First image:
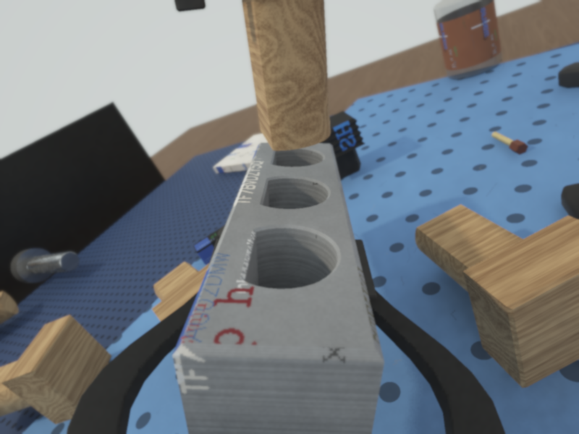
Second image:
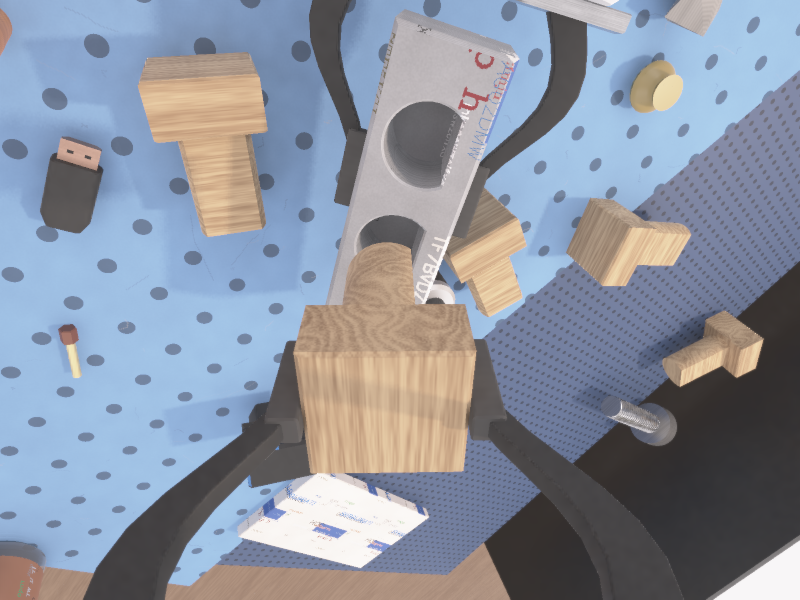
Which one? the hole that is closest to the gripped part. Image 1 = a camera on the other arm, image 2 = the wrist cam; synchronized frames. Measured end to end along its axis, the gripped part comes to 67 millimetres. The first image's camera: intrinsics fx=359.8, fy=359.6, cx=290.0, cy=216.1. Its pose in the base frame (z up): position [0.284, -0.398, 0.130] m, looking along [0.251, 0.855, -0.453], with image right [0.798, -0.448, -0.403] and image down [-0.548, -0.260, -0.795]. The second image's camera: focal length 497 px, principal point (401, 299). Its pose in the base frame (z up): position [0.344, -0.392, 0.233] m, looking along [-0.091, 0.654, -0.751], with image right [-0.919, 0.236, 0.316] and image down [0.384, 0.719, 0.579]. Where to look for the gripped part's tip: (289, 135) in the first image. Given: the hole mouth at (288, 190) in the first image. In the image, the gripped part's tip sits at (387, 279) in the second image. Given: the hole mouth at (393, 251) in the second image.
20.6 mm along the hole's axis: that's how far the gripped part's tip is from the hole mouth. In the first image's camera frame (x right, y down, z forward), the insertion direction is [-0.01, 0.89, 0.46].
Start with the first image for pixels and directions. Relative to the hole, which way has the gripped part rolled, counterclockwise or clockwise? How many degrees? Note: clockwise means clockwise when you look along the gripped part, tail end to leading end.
16° counterclockwise
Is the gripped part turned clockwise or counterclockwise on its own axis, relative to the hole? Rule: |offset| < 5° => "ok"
Counterclockwise
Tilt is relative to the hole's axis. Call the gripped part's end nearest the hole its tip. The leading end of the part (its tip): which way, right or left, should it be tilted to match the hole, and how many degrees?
Left, 6°
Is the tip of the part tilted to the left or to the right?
The tip is tilted to the right.
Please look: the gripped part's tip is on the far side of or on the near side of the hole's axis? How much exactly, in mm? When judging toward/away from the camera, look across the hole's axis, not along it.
0.1 mm to the near side
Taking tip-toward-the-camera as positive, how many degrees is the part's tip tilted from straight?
-3 degrees
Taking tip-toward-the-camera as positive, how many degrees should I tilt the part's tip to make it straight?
3 degrees
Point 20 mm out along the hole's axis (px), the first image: (288, 137)
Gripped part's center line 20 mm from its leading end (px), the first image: (282, 74)
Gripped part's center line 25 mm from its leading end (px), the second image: (386, 319)
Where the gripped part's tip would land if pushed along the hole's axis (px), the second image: (393, 251)
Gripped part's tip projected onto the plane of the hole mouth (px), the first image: (288, 190)
